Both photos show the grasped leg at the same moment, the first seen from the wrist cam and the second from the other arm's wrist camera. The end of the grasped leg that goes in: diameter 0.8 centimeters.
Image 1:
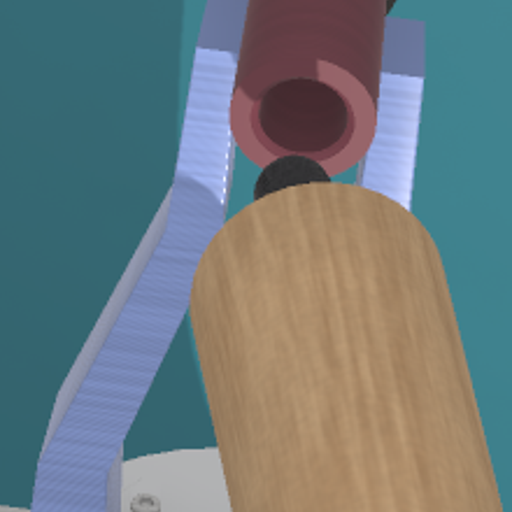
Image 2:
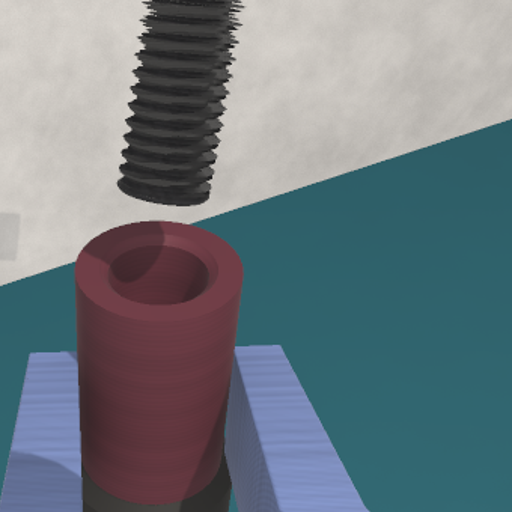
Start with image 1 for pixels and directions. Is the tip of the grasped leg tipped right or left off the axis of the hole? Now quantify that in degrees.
Left, 9°
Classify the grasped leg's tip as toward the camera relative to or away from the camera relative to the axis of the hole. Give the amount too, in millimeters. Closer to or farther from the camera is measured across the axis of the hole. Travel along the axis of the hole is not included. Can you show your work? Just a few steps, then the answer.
Image 1: tip at (292, 190), hole at (302, 121)
Image 2: tip at (162, 193), hole at (158, 268)
Let g be the gap along the axis, d the offset away from image 1's camera, and s the offset to the right in image 1
s ≈ -0.1 mm
In image 1 it looks 6.7 mm out along the axis: 0.62 g + 0.79 d = 6.7
In image 2 it looks 6.2 mm out along the axis: 0.8 g - 0.59 d + 0.07 s = 6.2
Solving: g = 8.9 mm, d = 1.5 mm
=> Away, 1.5 mm
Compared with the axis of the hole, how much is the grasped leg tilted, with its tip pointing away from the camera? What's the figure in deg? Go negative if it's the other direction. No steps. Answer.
17
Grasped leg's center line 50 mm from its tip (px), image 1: (358, 479)
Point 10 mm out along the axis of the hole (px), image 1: (294, 185)
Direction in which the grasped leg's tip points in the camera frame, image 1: [-0.07, -0.62, 0.78]
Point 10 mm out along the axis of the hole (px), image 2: (162, 171)
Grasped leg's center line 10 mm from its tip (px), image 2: (183, 68)
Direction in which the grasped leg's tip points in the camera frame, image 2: [-0.12, 0.89, 0.43]
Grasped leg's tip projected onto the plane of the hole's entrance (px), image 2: (158, 278)
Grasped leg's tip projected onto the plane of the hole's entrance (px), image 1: (299, 133)
